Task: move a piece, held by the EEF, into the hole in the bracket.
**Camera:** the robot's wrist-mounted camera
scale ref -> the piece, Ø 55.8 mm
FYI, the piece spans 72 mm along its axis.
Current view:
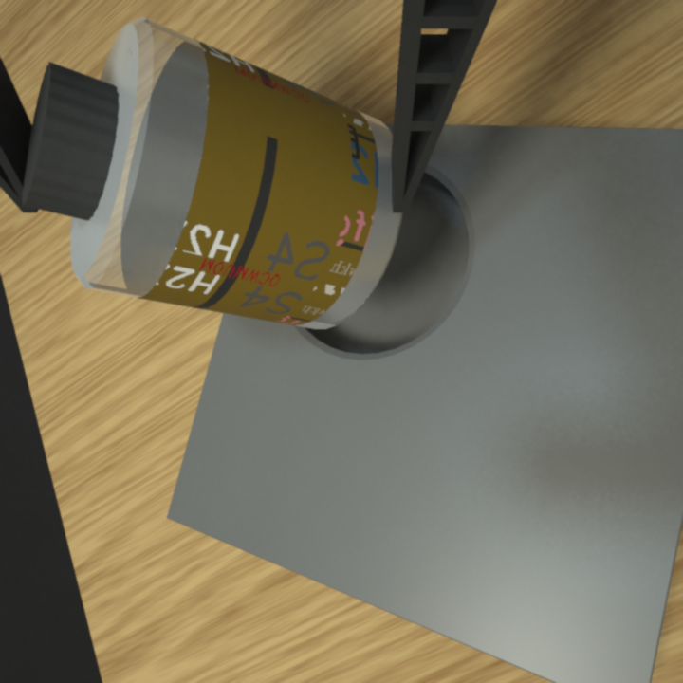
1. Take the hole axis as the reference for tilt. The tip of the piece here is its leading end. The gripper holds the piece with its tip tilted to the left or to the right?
The tip is tilted to the right.

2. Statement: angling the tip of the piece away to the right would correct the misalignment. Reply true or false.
false

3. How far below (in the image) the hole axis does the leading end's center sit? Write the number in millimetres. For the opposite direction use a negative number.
1

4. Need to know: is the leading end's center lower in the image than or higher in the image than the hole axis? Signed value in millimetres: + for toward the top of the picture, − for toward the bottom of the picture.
-1
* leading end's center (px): (339, 225)
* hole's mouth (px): (368, 255)
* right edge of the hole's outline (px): (467, 239)
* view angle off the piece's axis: 58.9°
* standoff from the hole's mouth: 26 mm
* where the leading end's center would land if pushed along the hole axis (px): (375, 256)
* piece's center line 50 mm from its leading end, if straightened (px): (228, 129)
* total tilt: 30.5°
